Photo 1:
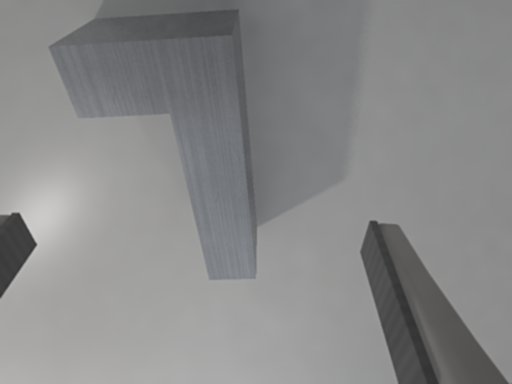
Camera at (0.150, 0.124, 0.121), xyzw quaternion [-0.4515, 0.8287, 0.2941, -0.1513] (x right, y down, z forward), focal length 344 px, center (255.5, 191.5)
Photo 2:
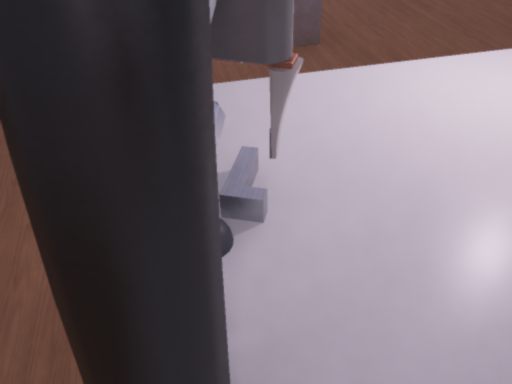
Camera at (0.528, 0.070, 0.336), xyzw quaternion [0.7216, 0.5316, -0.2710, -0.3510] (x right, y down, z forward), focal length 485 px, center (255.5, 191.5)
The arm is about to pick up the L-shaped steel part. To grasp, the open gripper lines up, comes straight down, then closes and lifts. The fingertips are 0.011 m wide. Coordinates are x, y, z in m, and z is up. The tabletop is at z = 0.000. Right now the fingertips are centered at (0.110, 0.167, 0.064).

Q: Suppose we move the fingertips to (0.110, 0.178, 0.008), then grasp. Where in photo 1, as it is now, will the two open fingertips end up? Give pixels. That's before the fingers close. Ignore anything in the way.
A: (92, 132) and (302, 137)

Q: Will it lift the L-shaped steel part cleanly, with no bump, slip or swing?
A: Yes.
